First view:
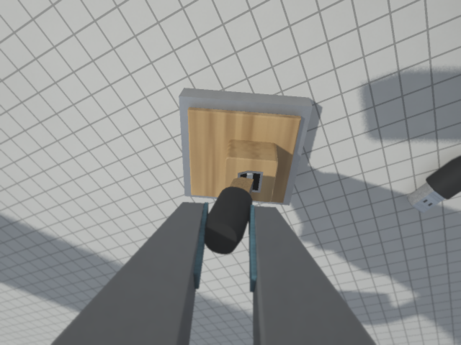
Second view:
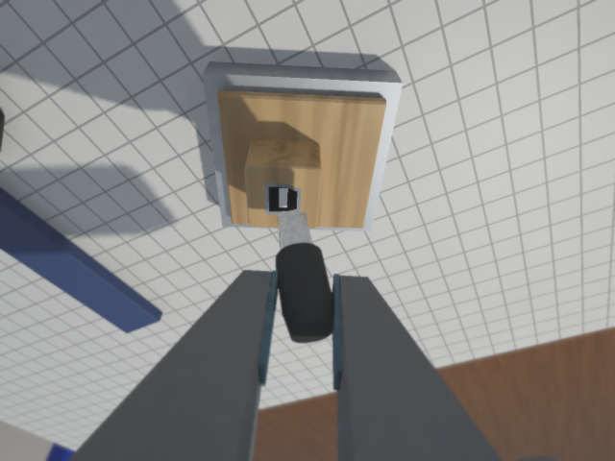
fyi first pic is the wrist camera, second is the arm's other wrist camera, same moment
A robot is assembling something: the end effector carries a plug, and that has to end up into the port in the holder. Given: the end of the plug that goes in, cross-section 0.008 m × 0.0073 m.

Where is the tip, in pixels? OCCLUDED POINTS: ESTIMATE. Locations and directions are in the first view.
[242, 186]
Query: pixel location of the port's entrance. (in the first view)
[249, 181]
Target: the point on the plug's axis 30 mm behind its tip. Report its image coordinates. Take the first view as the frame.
[221, 236]
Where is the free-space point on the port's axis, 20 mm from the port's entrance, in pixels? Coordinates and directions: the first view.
[248, 217]
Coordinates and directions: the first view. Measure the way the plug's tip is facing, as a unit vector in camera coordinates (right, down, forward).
[0.23, -0.41, 0.88]
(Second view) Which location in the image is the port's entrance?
[282, 199]
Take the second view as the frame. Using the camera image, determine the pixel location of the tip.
[291, 220]
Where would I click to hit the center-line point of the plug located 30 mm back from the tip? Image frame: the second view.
[311, 327]
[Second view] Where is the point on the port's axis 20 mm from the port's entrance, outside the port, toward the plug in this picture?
[278, 251]
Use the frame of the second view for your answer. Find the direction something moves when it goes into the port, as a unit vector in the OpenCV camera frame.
[-0.01, -0.65, 0.76]
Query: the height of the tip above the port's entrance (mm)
6.2 mm
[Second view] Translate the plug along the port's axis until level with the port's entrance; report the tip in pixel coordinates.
[292, 206]
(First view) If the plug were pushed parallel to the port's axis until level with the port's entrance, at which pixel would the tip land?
[243, 176]
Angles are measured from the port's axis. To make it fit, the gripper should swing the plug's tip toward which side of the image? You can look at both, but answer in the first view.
Left
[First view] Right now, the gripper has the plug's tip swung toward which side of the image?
Right
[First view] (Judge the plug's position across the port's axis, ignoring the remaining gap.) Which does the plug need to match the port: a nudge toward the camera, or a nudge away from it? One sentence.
It needs a nudge away from the camera.
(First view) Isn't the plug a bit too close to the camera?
Yes
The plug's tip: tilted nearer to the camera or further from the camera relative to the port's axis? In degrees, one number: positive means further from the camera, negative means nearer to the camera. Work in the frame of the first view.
11
